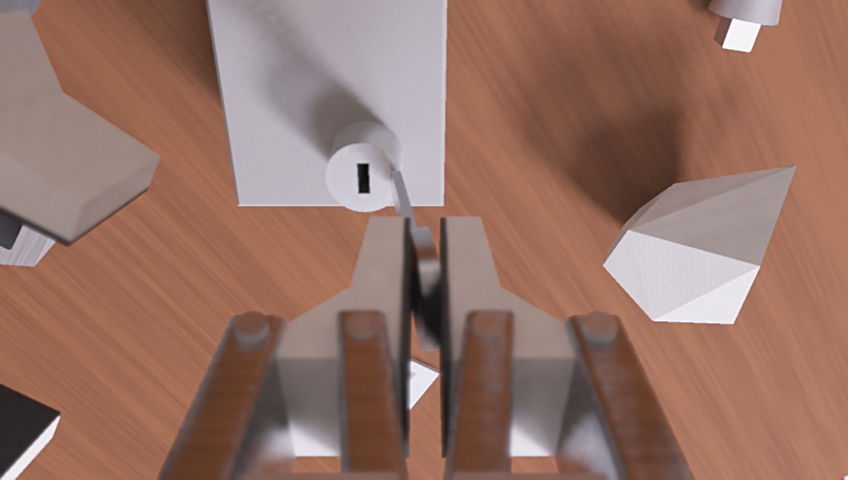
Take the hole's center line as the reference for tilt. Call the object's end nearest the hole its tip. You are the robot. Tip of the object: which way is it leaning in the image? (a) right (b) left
b

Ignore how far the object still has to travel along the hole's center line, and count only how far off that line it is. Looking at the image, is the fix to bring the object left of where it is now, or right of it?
The fix is to bring it left.

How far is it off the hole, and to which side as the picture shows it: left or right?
7.0 mm to the right
